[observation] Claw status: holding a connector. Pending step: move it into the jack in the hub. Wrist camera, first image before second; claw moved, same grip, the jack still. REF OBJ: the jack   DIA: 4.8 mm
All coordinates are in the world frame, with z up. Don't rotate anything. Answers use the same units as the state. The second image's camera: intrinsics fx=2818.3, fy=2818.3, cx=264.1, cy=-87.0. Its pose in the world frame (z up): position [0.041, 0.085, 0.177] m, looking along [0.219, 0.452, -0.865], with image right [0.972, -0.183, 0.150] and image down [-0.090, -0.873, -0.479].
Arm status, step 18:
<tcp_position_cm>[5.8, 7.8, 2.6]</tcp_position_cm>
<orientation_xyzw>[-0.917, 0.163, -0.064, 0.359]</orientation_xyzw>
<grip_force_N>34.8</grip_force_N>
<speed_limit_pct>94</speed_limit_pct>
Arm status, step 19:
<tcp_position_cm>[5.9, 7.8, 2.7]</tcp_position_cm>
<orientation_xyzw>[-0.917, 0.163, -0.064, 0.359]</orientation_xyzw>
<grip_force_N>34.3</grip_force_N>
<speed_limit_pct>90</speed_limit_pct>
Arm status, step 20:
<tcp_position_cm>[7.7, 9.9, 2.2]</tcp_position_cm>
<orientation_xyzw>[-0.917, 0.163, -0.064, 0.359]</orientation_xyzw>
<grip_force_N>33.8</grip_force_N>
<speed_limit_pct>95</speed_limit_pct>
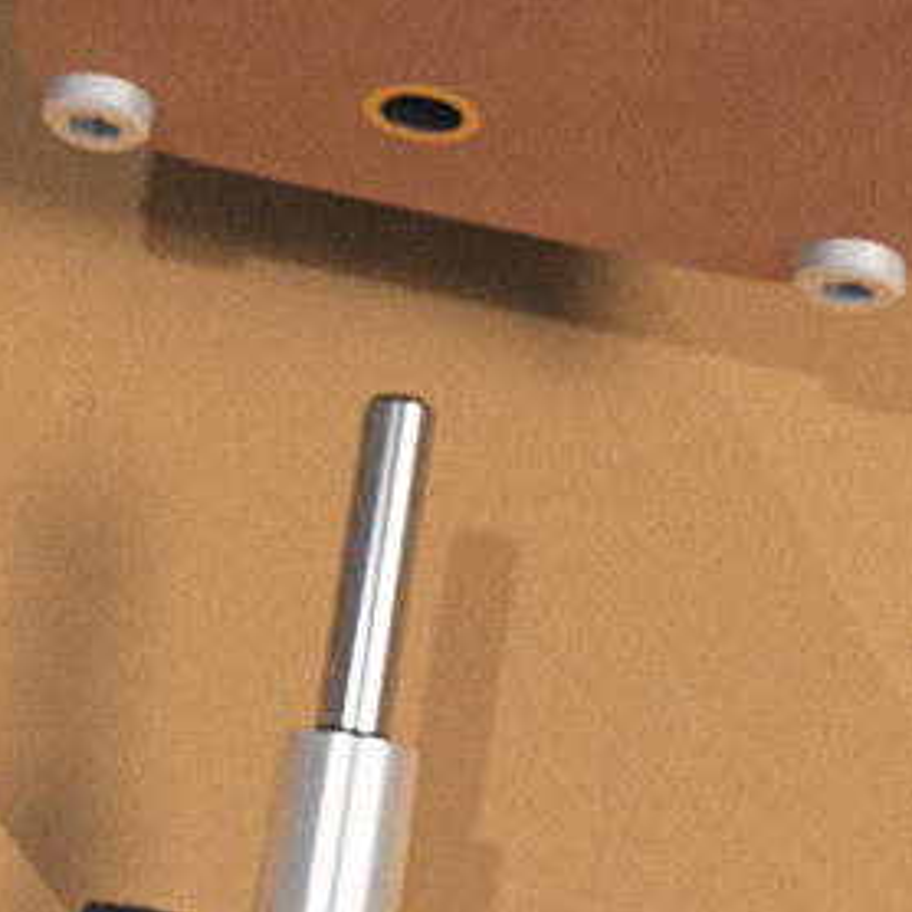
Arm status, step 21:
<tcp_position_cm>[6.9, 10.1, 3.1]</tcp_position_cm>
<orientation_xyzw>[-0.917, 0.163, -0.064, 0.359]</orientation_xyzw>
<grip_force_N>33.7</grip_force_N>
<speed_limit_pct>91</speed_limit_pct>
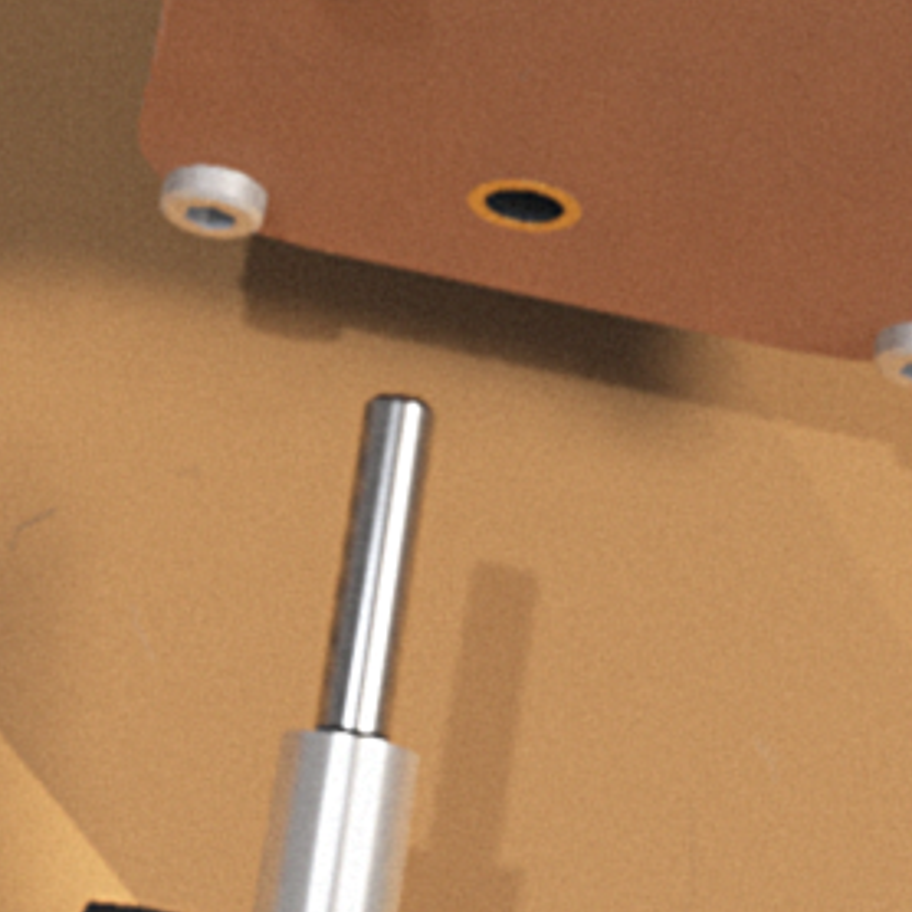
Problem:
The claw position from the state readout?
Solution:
[6.9, 10.1, 3.1]
